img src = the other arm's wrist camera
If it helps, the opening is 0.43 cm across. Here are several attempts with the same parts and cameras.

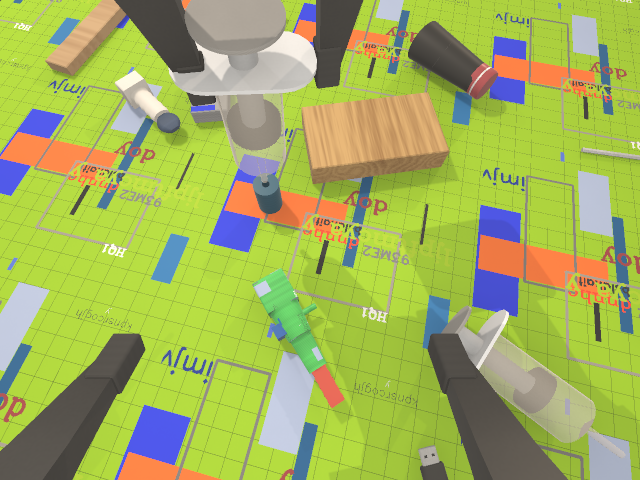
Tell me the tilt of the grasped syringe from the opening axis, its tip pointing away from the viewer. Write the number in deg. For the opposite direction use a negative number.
1

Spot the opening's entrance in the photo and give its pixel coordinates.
(265, 184)

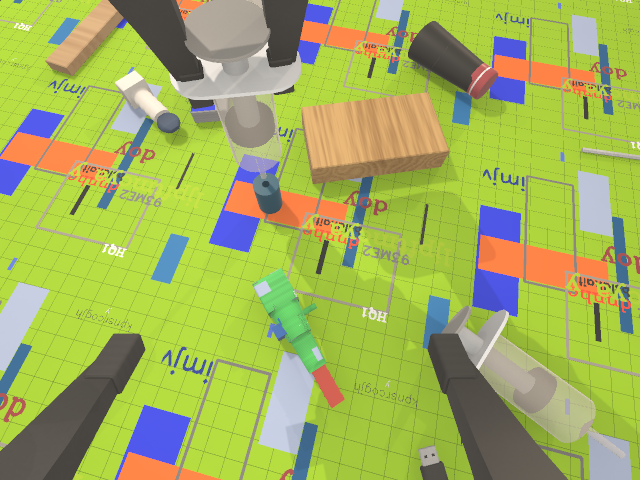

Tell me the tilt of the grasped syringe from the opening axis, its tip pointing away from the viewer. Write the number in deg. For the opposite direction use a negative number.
0

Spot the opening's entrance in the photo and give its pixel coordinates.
(265, 184)

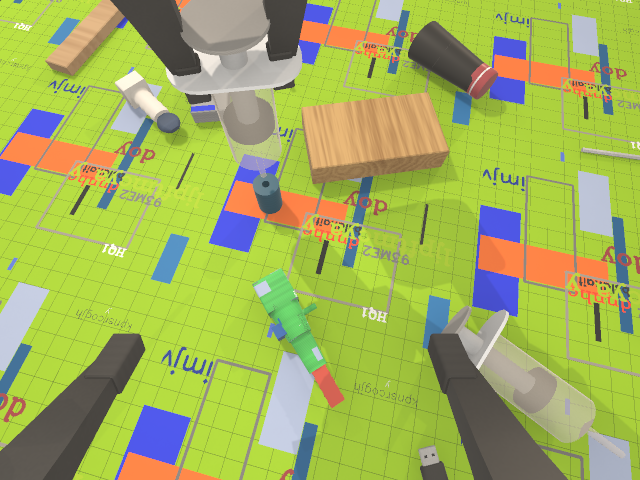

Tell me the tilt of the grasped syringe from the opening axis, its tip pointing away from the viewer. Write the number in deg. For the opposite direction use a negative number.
0

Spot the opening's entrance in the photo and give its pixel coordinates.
(265, 184)

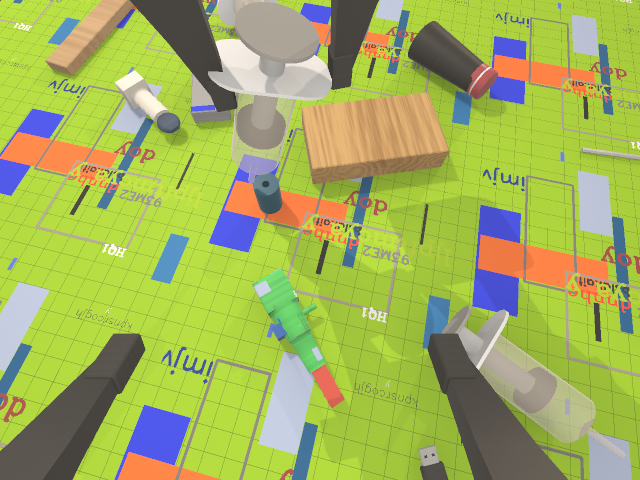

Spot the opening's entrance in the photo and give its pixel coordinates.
(265, 184)

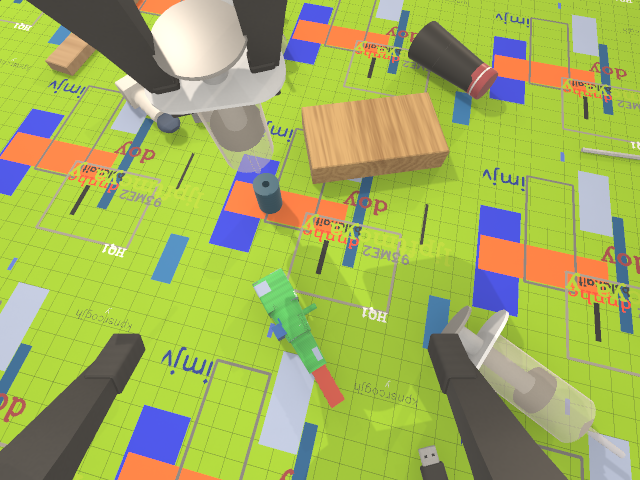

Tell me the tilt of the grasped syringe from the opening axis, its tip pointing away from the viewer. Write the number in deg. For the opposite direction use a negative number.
7

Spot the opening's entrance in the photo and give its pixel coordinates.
(265, 184)

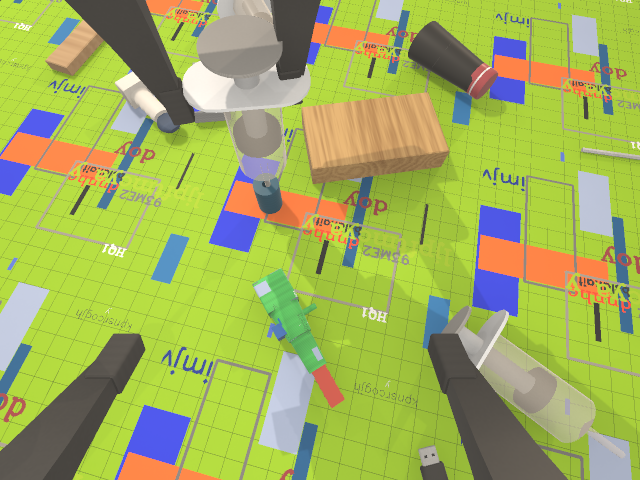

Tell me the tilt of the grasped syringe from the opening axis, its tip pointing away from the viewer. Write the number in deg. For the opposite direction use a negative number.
0

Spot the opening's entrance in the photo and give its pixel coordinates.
(265, 184)

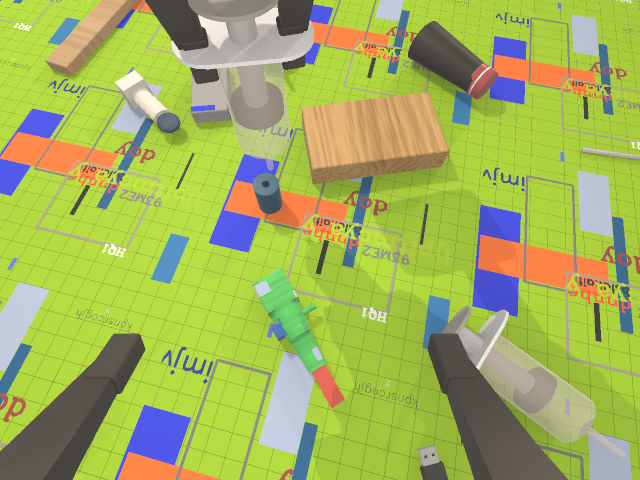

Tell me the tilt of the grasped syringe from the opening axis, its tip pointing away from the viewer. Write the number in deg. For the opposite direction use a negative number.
-3

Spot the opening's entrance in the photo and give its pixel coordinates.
(265, 184)

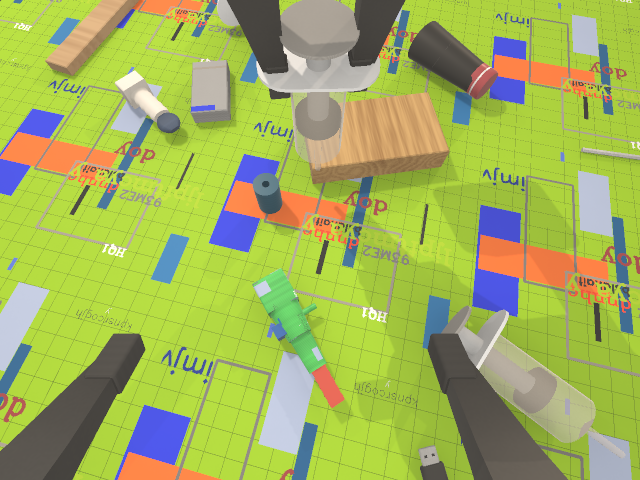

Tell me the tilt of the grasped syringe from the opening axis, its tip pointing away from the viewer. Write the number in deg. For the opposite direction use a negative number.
1

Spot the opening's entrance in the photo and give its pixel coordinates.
(265, 184)
